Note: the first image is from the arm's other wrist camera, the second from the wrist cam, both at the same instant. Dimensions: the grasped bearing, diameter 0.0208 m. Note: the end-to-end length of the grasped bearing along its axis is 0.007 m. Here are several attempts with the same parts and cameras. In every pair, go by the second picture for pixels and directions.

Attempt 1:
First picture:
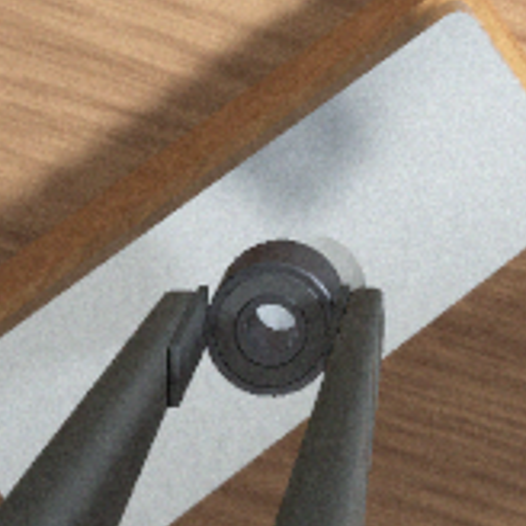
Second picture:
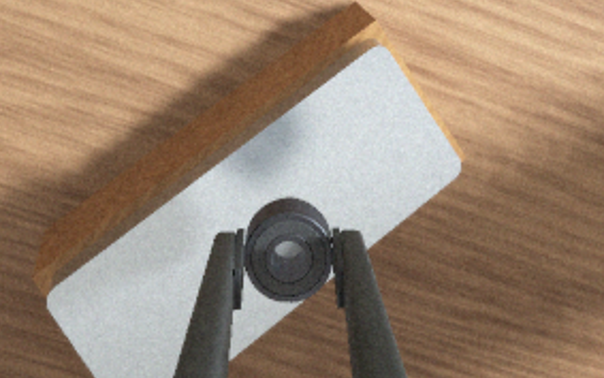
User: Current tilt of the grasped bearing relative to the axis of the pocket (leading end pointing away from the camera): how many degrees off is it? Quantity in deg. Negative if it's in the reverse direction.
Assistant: 0
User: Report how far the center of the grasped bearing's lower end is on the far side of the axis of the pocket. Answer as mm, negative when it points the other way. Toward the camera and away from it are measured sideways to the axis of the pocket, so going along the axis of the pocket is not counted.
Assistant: -13.1
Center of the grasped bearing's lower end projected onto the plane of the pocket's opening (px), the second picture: (272, 187)

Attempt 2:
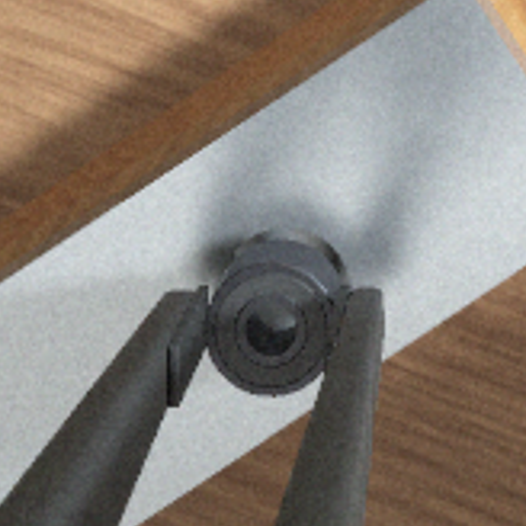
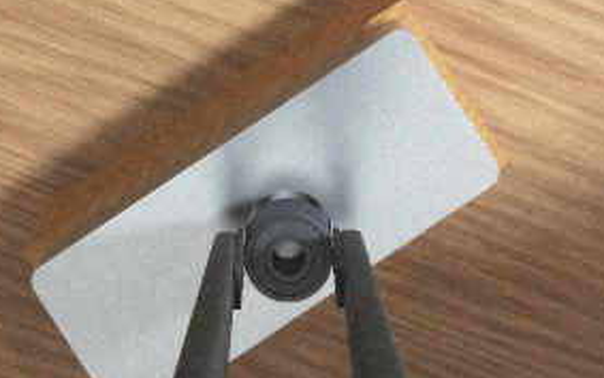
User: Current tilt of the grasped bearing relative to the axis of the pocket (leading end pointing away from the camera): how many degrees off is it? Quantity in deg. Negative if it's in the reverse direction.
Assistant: 0
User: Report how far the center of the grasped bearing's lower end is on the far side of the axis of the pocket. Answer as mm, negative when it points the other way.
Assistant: 0.0
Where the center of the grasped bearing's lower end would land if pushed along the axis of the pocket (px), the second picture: (288, 232)

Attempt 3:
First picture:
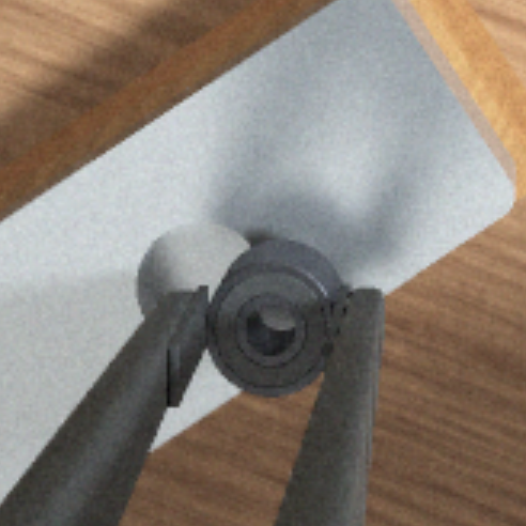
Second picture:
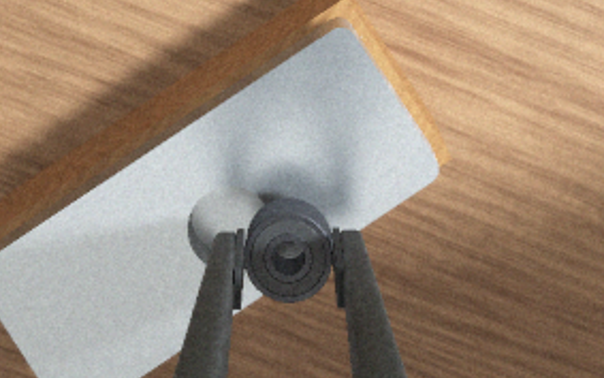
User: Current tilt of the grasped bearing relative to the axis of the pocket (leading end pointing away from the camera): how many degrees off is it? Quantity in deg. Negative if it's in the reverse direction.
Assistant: 1
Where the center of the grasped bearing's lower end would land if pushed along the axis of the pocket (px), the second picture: (289, 228)

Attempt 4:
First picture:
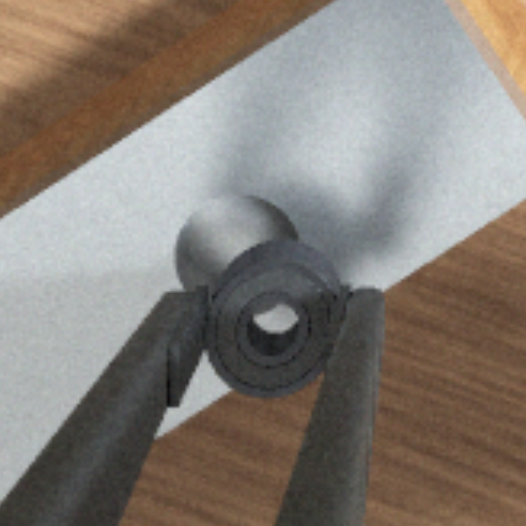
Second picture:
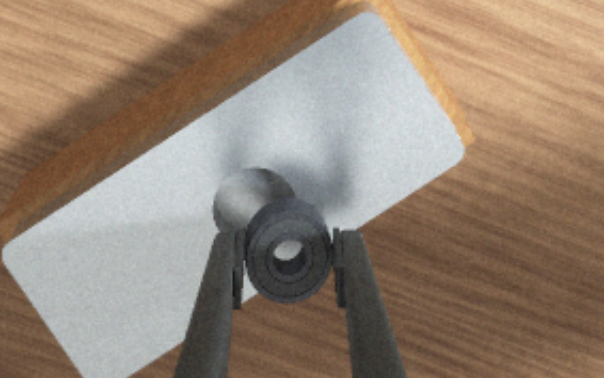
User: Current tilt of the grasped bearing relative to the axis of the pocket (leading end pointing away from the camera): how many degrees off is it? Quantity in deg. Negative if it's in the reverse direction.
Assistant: 7
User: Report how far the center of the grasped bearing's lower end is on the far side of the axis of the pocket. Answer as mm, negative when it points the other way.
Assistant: 4.3
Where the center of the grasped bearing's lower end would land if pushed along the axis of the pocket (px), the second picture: (286, 226)
